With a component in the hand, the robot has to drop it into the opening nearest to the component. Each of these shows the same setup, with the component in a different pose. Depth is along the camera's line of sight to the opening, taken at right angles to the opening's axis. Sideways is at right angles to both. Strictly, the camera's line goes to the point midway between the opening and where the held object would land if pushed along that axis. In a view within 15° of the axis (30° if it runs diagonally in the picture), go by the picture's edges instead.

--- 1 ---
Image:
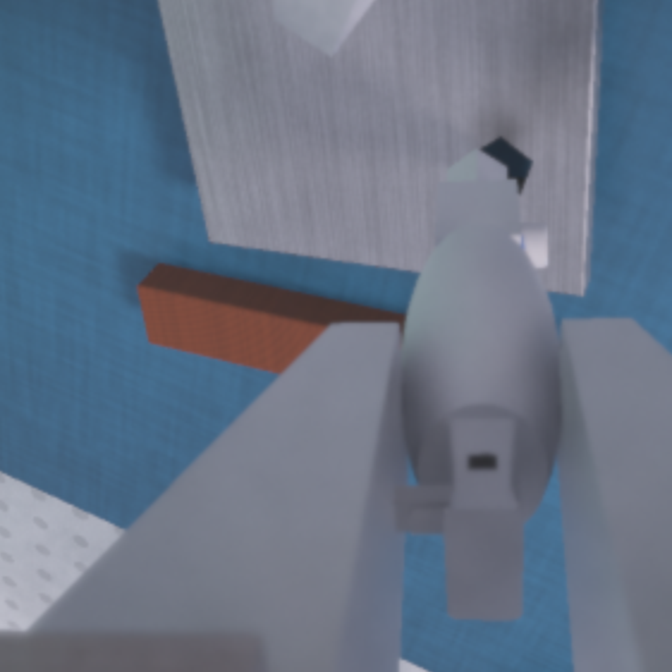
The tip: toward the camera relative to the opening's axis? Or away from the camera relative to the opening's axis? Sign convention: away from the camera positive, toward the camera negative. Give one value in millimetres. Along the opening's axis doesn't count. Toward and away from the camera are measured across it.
-0.6
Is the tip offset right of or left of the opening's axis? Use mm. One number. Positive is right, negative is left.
-2.4
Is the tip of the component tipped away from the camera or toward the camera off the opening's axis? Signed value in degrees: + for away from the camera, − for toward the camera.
11
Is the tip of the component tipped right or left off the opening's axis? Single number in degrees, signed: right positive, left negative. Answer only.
-14
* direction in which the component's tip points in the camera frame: [0.07, -0.56, 0.82]

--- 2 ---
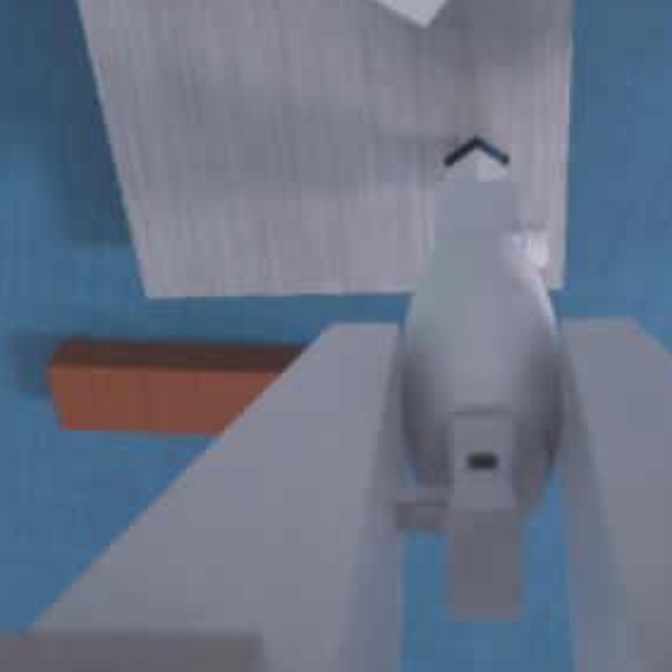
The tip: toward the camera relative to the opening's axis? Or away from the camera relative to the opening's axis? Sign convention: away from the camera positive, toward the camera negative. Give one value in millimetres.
0.0
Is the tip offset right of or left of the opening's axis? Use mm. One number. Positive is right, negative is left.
0.0
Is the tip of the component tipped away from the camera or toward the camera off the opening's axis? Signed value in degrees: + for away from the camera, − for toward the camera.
0
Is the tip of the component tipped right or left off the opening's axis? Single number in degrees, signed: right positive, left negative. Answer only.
0
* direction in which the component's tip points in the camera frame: [0.07, -0.56, 0.82]

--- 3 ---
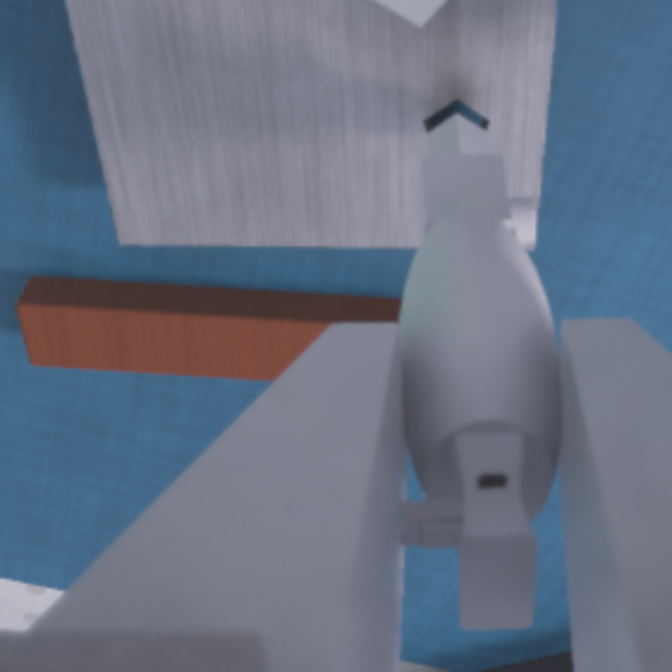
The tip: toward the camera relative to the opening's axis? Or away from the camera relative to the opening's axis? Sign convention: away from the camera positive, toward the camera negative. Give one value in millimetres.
-1.6
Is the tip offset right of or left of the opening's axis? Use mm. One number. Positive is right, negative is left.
0.1
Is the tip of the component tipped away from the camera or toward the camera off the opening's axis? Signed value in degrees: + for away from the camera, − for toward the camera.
0
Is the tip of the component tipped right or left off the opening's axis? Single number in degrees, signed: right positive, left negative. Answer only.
-2
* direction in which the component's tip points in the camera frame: [0.01, -0.65, 0.76]

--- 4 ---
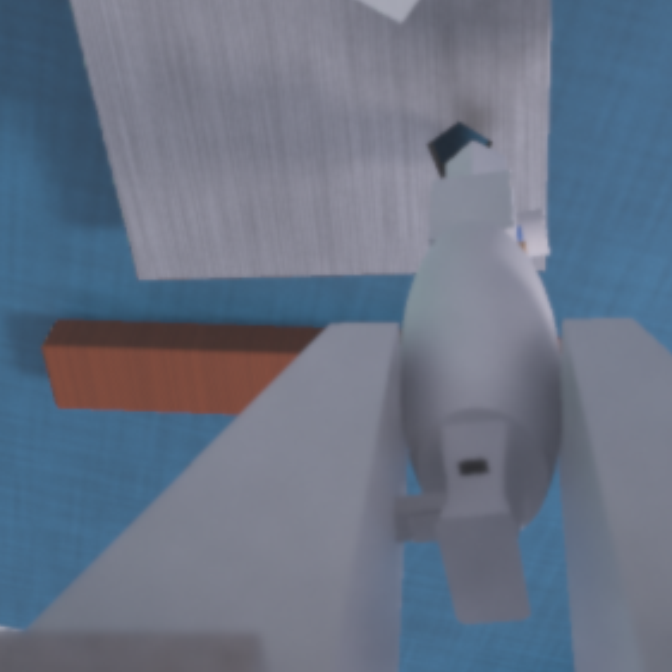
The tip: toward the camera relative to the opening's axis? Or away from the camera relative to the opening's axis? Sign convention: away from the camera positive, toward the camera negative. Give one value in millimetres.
-1.1
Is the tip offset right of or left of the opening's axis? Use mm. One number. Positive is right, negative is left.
2.5
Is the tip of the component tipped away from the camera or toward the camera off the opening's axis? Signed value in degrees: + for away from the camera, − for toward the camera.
0
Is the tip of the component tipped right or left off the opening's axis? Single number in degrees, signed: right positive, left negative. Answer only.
0
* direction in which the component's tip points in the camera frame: [0.06, -0.58, 0.81]
